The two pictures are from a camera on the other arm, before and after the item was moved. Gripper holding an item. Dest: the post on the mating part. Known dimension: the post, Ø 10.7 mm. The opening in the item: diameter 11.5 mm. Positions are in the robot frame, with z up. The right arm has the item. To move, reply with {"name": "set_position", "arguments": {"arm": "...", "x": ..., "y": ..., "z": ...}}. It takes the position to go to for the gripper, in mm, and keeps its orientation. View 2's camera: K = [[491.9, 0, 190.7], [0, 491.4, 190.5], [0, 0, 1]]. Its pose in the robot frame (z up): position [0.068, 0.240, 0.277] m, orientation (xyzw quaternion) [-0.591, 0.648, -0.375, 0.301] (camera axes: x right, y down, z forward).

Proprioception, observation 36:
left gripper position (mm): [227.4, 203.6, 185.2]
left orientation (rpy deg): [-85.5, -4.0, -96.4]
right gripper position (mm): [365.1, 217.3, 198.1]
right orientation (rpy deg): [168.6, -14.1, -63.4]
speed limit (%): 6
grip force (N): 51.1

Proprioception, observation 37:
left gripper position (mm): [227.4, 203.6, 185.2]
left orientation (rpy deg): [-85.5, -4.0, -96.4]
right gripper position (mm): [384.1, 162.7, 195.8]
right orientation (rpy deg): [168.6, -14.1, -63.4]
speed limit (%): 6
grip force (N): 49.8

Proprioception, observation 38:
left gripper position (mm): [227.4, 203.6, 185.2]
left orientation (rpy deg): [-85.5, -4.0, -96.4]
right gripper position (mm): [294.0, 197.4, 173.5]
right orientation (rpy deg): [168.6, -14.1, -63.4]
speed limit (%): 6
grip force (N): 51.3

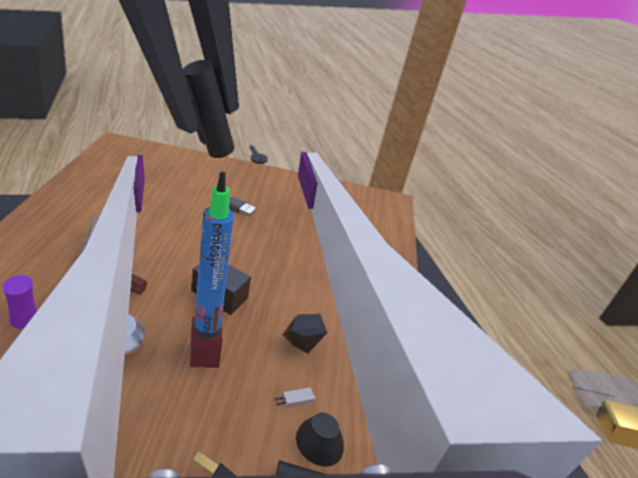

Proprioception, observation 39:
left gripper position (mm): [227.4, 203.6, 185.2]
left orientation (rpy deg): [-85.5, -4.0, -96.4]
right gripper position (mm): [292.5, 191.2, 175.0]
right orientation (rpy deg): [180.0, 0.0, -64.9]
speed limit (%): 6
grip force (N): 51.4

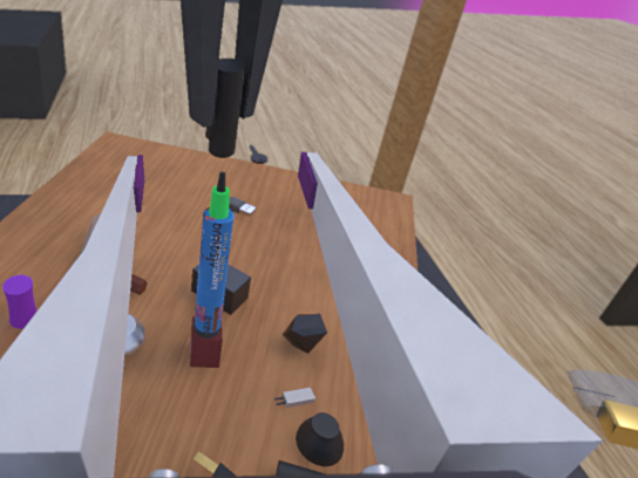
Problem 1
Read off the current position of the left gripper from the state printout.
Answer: [227.4, 203.6, 185.2]

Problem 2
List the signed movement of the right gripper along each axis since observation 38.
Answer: [-1.5, -6.2, 1.5]

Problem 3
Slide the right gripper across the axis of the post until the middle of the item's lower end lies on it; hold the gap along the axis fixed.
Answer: {"name": "set_position", "arguments": {"arm": "right", "x": 282.6, "y": 191.6, "z": 175.0}}
